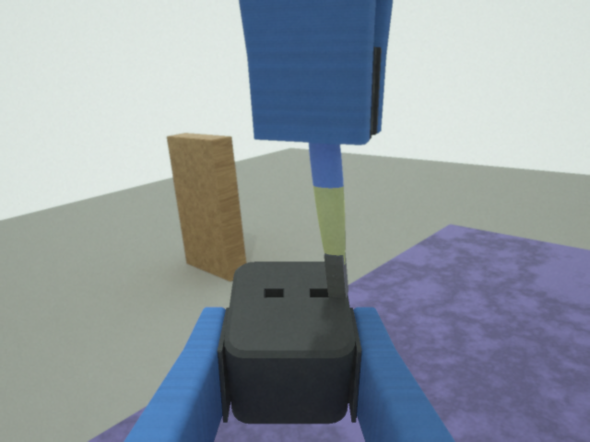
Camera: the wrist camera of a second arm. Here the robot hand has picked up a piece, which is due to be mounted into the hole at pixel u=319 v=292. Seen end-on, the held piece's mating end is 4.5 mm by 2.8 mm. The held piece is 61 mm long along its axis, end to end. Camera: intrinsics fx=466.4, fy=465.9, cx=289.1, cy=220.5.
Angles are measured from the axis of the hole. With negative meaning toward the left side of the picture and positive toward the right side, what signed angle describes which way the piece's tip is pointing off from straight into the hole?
+7.8°
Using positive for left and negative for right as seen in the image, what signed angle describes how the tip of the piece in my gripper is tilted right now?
-7.8°
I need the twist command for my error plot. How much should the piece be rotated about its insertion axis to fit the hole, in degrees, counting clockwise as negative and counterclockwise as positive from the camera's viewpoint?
20.5°
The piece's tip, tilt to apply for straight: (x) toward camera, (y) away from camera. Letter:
y
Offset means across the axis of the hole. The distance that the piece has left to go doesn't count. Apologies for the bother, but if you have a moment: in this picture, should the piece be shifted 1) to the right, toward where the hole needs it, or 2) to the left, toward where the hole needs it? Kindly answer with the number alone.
2
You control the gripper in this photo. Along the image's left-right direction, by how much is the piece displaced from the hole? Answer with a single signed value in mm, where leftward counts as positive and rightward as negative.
-4.8 mm
